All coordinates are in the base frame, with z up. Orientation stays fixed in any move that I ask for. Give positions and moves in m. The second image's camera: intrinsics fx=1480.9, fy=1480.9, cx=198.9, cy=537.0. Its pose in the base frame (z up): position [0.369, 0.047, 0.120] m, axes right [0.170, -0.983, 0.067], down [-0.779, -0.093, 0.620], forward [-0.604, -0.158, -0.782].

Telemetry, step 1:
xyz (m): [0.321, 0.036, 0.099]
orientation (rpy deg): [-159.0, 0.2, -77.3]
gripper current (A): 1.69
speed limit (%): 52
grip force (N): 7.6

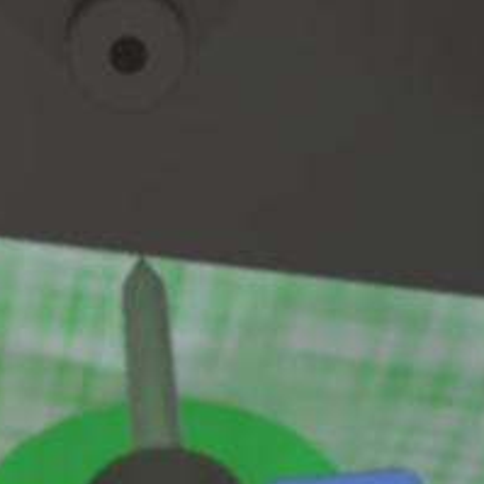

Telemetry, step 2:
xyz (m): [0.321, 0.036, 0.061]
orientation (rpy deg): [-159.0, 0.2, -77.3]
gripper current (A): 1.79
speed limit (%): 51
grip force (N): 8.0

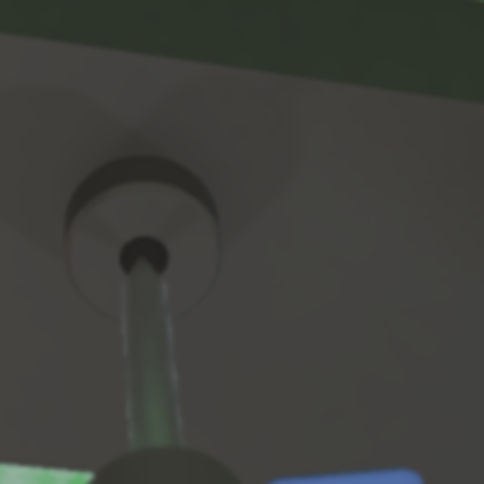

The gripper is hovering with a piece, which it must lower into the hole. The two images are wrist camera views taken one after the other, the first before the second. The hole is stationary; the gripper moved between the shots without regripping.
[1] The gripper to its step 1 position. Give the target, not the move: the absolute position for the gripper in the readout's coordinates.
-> [0.321, 0.036, 0.099]
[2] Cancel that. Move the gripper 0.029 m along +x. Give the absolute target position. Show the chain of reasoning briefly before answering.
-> Now at [0.321, 0.036, 0.061]
Move by [0.029, 0.000, 0.000]
x: 0.321 + 0.029 = 0.350
y: 0.036 + 0.000 = 0.036
z: 0.061 + 0.000 = 0.061
So: [0.350, 0.036, 0.061]
